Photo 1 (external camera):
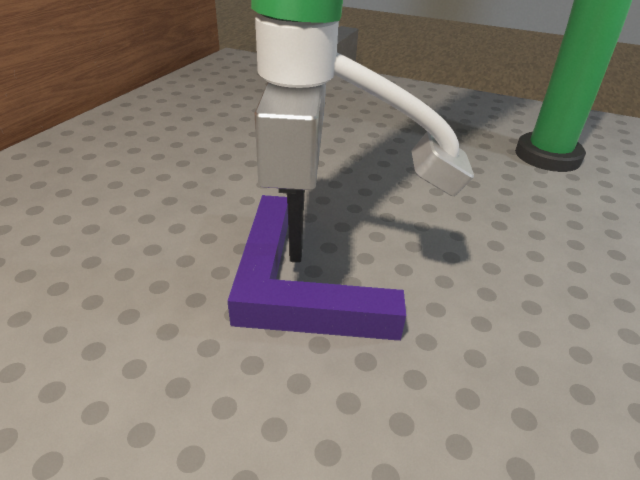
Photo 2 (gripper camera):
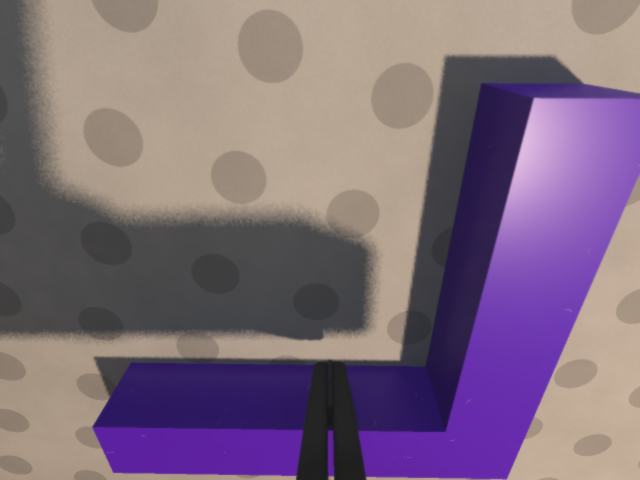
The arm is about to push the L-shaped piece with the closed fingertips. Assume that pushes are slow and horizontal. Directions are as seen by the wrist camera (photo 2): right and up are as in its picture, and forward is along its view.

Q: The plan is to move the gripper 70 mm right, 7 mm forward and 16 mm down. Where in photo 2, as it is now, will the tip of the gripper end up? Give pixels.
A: (508, 403)

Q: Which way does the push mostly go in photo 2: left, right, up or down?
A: right

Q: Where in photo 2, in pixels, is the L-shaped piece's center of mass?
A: (380, 368)

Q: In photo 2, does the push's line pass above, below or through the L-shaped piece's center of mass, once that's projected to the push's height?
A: Through it

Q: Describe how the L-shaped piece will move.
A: It slides along with almost no turn.
